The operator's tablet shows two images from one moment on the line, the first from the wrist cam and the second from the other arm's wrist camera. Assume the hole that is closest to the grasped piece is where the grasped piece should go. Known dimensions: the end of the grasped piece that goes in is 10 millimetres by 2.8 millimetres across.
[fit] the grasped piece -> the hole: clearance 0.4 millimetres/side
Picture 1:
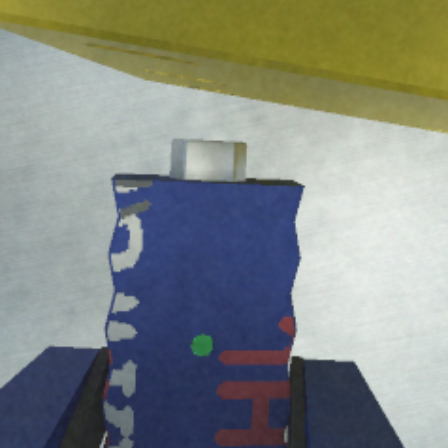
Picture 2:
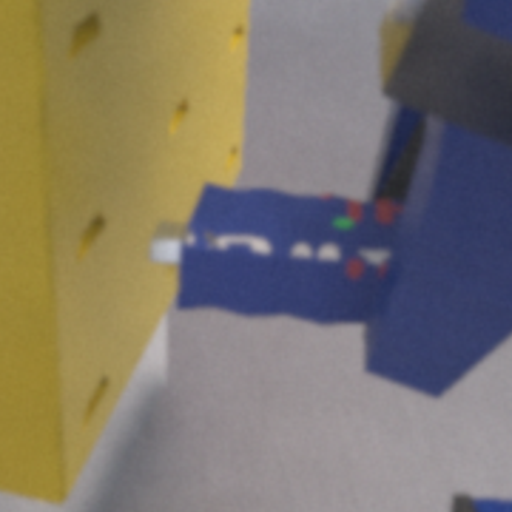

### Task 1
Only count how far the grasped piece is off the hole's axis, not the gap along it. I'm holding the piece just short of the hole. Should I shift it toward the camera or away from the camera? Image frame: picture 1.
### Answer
I should shift it toward the camera.
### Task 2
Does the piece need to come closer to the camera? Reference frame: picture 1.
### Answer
Yes.
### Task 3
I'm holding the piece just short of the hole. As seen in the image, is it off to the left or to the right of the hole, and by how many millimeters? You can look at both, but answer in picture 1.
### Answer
To the right, 5 mm
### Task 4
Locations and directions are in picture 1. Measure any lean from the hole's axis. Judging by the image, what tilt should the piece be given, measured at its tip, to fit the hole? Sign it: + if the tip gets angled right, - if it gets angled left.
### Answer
7°
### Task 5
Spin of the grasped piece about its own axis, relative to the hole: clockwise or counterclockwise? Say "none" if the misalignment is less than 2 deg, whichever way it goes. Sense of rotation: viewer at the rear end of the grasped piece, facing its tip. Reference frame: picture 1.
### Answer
clockwise
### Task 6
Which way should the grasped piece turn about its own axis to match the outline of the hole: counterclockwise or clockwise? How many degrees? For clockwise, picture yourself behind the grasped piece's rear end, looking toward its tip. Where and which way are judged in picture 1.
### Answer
counterclockwise, 9 deg
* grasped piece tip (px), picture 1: (210, 140)
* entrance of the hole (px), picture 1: (183, 77)
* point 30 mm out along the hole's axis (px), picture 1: (143, 307)
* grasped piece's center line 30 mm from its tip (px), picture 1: (198, 368)
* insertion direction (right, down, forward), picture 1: [0.17, -0.98, -0.01]
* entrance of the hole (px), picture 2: (91, 234)
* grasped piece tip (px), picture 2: (155, 237)
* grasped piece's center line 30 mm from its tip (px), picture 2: (374, 260)
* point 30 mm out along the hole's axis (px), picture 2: (312, 271)
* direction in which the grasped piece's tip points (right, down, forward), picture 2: [-0.99, -0.10, 0.06]
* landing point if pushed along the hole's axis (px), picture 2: (103, 229)
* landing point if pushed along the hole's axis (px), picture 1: (220, 84)
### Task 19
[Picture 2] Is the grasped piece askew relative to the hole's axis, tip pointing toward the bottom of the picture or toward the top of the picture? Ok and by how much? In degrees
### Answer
down, 4 deg
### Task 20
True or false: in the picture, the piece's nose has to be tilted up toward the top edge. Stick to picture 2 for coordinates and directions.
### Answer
True
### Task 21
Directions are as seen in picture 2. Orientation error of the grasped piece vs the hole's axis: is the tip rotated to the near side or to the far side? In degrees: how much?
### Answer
near side, 6 deg
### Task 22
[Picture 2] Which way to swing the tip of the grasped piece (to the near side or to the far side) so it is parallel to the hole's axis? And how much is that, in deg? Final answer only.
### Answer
far side, 6 deg
